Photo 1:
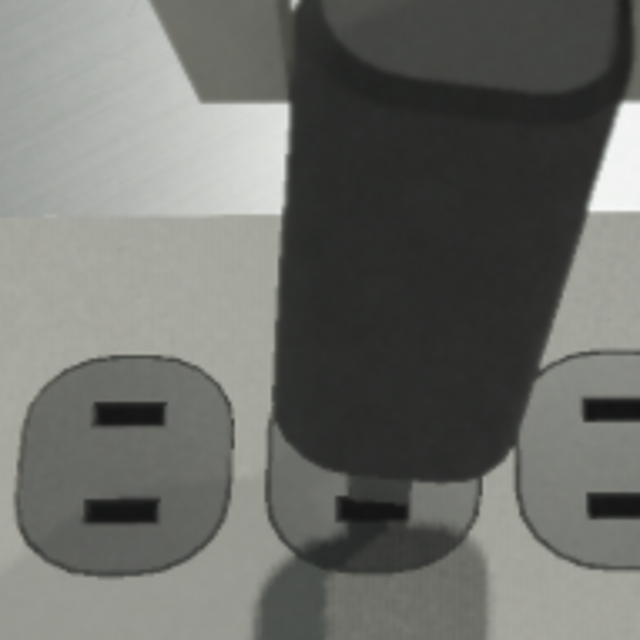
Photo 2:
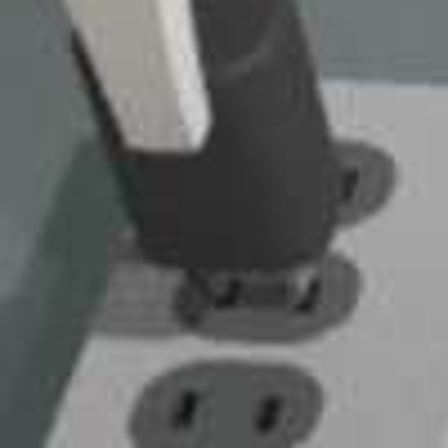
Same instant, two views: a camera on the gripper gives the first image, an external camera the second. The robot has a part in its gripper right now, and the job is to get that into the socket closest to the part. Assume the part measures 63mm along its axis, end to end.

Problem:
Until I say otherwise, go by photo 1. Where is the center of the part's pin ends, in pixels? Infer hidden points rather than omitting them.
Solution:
[379, 446]

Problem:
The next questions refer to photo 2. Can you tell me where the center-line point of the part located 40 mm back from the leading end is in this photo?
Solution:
[211, 116]

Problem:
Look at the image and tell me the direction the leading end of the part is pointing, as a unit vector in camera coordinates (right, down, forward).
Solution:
[0.02, 0.67, 0.74]

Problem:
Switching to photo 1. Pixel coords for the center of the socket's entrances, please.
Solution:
[373, 459]

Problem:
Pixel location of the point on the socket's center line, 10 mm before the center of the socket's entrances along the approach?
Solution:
[368, 400]

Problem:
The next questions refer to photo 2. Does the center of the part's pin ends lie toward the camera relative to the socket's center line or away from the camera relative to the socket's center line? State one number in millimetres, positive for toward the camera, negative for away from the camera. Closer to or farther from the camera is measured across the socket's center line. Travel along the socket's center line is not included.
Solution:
0.7

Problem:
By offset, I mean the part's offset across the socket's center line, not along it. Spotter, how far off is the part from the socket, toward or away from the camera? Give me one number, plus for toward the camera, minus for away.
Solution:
+0.7 mm

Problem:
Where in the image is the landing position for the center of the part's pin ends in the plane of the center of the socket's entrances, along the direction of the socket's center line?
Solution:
[265, 297]

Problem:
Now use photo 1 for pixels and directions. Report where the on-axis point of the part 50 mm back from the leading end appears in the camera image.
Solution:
[446, 78]

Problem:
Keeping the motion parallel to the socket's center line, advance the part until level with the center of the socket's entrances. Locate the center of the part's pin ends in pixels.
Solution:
[380, 460]

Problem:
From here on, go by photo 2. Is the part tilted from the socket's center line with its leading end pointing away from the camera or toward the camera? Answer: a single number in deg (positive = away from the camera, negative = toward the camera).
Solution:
7.3

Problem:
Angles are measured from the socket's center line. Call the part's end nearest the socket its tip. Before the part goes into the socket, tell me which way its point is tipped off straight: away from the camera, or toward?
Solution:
Away

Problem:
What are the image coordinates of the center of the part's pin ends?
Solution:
[263, 286]

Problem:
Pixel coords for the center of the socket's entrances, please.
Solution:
[267, 294]

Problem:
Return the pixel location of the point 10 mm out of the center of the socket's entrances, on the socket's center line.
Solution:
[259, 246]

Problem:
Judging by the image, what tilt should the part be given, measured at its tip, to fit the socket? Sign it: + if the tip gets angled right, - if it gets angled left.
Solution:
-5.2°

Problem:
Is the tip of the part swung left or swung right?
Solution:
It's swung right.
